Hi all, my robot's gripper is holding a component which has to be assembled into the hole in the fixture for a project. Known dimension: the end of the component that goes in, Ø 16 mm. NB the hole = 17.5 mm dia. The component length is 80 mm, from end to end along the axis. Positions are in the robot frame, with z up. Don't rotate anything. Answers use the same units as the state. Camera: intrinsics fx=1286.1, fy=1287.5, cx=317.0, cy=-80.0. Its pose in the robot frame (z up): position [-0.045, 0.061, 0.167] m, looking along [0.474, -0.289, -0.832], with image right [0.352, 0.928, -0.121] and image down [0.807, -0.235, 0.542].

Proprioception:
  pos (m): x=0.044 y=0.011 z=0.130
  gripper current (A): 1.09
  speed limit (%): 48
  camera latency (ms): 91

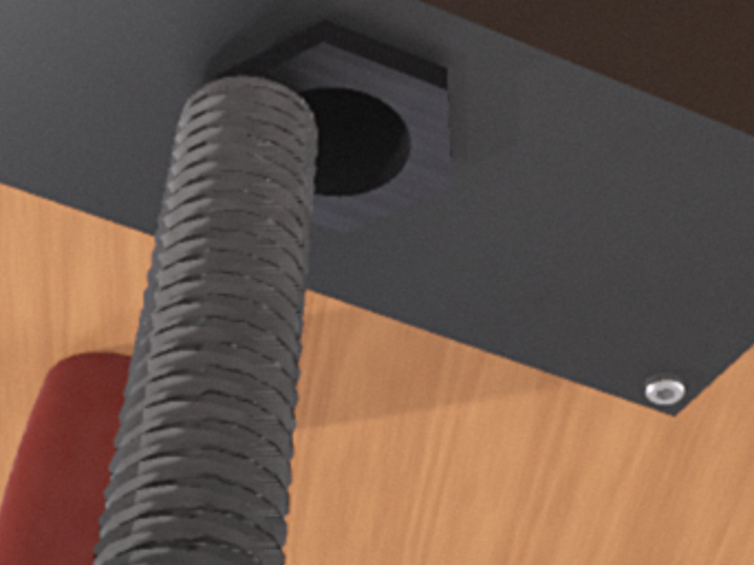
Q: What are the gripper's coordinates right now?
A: x=0.044 y=0.011 z=0.130
